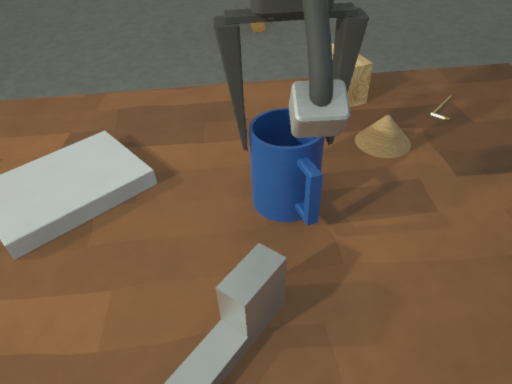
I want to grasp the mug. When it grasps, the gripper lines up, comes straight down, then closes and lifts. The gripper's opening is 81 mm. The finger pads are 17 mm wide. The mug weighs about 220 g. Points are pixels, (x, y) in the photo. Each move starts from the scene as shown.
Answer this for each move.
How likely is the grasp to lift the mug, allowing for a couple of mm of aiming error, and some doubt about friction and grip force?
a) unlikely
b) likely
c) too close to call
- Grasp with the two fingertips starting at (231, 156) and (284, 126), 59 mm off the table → a
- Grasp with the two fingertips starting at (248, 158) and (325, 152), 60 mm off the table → b
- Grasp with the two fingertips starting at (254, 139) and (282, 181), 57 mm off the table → c
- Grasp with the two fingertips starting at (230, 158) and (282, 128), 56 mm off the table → a
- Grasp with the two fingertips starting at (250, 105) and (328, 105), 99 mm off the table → a
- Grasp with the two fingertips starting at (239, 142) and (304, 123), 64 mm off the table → a
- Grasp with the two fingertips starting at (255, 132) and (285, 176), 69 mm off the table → b
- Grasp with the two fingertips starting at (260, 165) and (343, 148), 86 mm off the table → a
